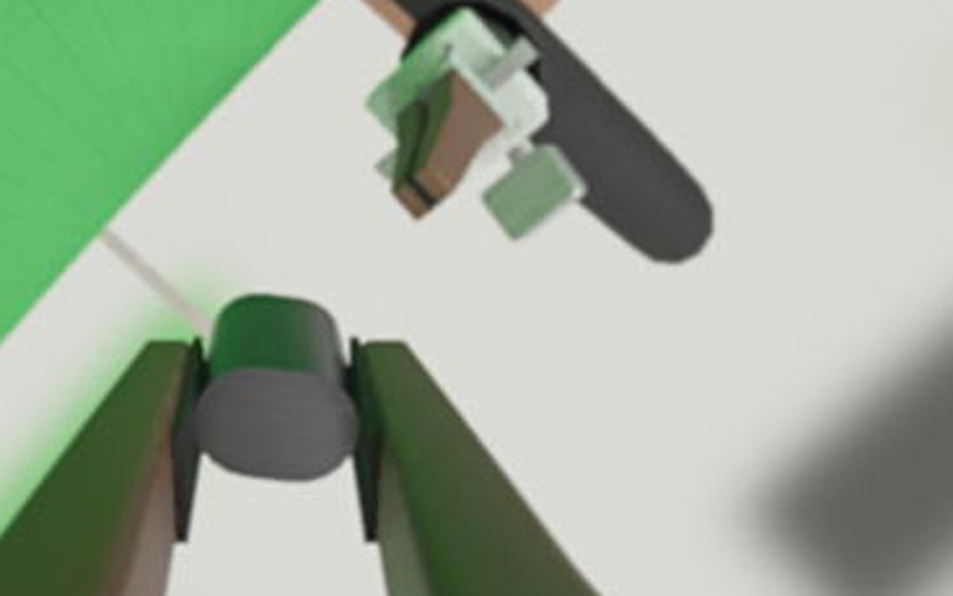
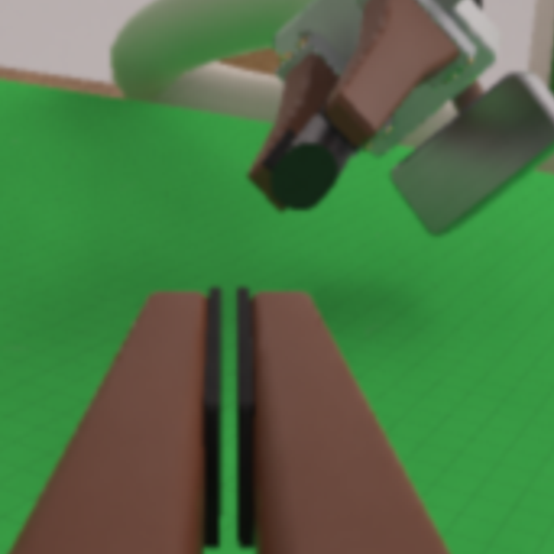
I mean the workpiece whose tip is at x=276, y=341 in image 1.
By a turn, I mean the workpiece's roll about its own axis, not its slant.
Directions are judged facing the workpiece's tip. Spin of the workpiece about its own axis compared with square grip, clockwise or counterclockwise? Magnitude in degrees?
7.9° counterclockwise
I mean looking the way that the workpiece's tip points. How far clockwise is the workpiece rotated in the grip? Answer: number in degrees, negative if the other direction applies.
7.9
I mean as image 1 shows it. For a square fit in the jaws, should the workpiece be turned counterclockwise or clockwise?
counterclockwise
